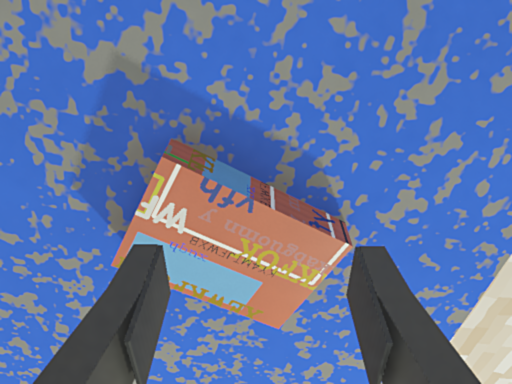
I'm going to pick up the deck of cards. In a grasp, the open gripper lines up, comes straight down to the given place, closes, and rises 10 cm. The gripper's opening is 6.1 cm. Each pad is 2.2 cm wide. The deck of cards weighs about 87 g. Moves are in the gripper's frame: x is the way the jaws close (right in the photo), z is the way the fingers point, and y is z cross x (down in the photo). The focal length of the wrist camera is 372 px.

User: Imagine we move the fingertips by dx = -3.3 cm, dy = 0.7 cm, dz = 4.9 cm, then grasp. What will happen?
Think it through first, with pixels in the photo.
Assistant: Open fingertips: [120, 205] and [253, 206]
Their height above the table: 0.7 cm
Way in: a finger hits the deck of cards at [254, 199].
Answer: A finger hits the deck of cards on the way in.

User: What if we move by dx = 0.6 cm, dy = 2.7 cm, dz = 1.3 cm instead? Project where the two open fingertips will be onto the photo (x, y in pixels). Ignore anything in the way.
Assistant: [196, 295] and [349, 297]

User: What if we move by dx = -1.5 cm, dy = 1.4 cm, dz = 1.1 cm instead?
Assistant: [138, 275] and [299, 277]
